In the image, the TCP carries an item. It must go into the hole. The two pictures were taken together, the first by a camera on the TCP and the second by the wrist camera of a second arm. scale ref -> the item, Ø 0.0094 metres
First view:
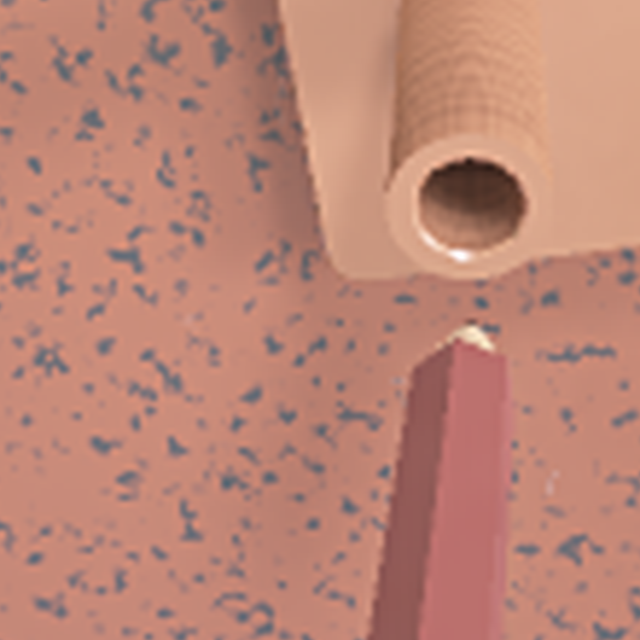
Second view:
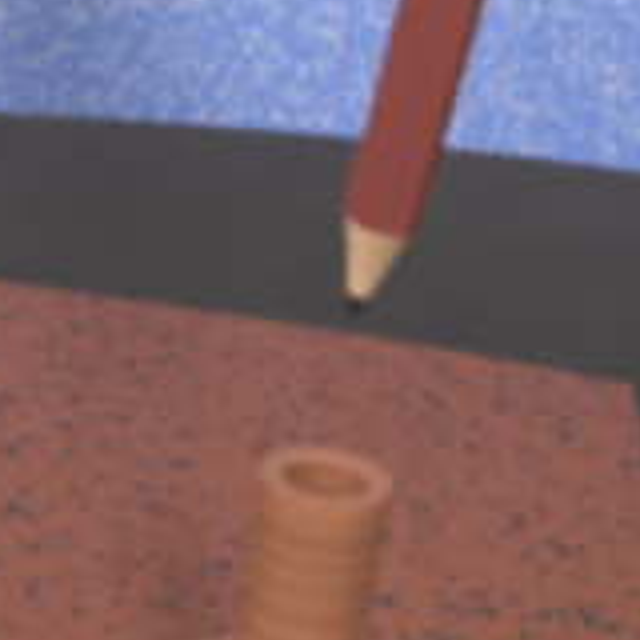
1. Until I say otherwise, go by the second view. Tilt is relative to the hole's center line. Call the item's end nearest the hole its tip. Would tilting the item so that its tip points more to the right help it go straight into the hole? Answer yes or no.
yes
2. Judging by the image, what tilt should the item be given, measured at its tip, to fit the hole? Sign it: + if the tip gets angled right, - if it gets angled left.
8°
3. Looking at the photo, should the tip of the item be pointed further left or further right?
It should be pointed further right.
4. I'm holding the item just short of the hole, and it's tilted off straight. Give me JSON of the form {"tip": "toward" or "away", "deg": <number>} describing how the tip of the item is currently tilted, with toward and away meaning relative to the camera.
{"tip": "away", "deg": 7}
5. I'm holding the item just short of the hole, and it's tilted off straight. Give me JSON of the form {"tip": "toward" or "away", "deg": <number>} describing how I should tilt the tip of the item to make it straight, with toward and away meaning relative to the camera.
{"tip": "toward", "deg": 7}
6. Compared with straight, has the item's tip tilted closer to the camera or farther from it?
Farther from the camera.
